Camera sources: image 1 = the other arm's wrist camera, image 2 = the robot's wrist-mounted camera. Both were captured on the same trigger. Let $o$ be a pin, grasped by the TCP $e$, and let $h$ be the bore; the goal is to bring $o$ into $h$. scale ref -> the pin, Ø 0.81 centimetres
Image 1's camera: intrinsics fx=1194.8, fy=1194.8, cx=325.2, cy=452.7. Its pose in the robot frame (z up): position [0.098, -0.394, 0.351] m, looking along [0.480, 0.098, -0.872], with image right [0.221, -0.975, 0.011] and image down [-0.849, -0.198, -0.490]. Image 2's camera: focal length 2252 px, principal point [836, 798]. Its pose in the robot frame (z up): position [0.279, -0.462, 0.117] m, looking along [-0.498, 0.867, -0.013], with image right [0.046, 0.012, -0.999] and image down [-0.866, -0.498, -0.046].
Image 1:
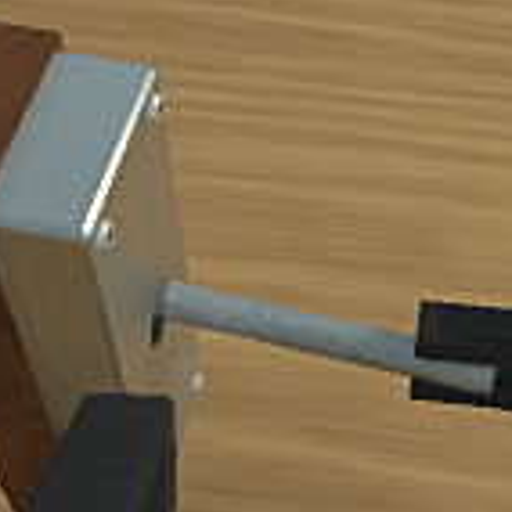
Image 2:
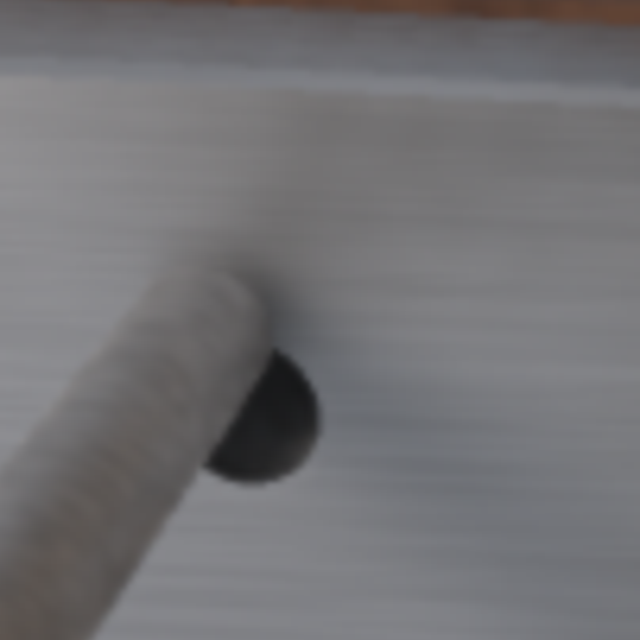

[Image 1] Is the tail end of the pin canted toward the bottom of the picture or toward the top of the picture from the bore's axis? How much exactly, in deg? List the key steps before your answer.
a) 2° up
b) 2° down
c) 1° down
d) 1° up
Tip at [166, 299]
50 mm back along its center line: [404, 354]
If it were straight, that would be at [407, 345]
The difference has a component of 9.2 px toward the bottom of the picture
At about 5.06 px/mm, that's 9.2 / 5.06 = 1.8 mm
Its tail end leans asin(1.8 / 50) = 2° that way, so its tip points toward the top of the picture
Answer: b
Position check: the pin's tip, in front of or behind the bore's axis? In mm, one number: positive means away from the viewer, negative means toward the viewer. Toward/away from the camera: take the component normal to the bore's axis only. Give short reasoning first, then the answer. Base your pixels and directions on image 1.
Image 1: tip at [166, 299], bore at [157, 324]
Image 2: tip at [207, 327], bore at [242, 411]
Let g be the gap along the axis, d the offset away from image 1's camera, and s the offset downward in image 1
s ≈ -5.3 mm
In image 1 it looks 0.7 mm out along the axis: 0.97 g + 0.25 d = 0.7
In image 2 it looks -2.9 mm out along the axis: 0.42 g - 0.85 d + 0.32 s = -2.9
Solving: g = 0.3 mm, d = 1.6 mm
Answer: 1.6
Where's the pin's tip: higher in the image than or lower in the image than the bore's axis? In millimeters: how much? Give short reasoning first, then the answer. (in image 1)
Tip at [166, 299], bore at [157, 324]
Gap along the axis ≈ 0.3 mm
Pushed straight in, it lands at [164, 299]
Its miss has a component of 26.2 px toward the top of the picture
Scale that way ≈ 4.94 px/mm
Offset = 26.2 / 4.94 = 5.3 mm
Answer: 5.3 mm higher
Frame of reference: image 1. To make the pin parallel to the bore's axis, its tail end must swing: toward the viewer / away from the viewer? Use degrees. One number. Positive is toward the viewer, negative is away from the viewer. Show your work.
If it were straight, the pin would be seen about 76° from end-on
It's seen about 73° from end-on
Its tail end leans 76 - 73 = 3° toward the viewer, so its tip points away from the viewer
Answer: -3
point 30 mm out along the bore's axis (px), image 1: [301, 352]
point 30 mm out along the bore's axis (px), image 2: [96, 624]
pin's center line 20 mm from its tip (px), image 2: [104, 469]
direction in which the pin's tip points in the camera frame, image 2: [0.03, -0.54, 0.84]
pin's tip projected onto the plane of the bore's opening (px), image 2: [208, 325]
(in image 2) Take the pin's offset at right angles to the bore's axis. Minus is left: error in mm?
-1.3 mm
